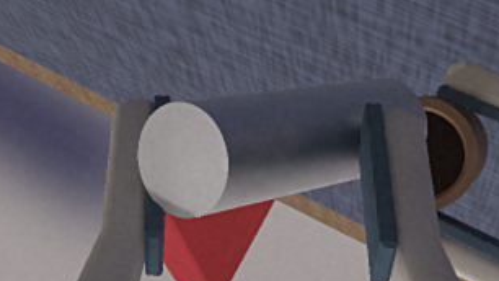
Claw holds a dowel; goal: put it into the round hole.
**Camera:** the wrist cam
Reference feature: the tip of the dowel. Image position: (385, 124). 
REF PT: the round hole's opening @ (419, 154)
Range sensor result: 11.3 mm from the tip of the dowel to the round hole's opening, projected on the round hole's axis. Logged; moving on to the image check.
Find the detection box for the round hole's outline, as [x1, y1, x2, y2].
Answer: [374, 109, 464, 198]
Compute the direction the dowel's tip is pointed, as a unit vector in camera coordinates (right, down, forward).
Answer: [0.66, -0.03, 0.75]
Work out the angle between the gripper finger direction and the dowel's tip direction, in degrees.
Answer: 53 deg
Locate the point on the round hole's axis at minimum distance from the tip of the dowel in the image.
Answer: (408, 158)
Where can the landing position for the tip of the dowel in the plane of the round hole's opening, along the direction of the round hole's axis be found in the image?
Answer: (397, 121)
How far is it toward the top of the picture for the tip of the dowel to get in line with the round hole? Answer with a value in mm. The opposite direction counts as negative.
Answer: -4.2
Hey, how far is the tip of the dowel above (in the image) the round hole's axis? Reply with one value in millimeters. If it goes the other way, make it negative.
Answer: +4.2
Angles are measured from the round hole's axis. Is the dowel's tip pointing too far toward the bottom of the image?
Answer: No
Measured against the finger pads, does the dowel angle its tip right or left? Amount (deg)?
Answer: Right, 38 deg
